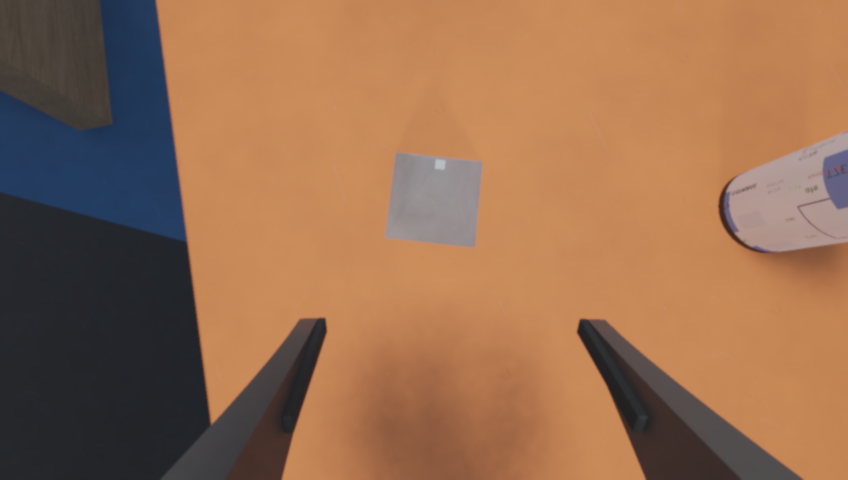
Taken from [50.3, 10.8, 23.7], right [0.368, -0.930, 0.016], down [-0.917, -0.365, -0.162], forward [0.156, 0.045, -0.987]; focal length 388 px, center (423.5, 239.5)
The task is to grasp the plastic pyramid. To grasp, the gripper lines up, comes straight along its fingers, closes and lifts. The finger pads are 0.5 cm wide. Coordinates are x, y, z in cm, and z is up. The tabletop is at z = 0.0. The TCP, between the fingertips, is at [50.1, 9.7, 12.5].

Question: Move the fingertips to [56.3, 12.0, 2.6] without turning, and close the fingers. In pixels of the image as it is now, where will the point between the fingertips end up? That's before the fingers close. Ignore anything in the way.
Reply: [438, 194]

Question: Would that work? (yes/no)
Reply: yes

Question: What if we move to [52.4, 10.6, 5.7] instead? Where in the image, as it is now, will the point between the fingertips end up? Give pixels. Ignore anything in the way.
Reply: [439, 261]

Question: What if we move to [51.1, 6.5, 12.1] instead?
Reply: [564, 329]

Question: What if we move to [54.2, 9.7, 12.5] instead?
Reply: [502, 192]

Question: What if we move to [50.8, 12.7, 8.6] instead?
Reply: [377, 272]
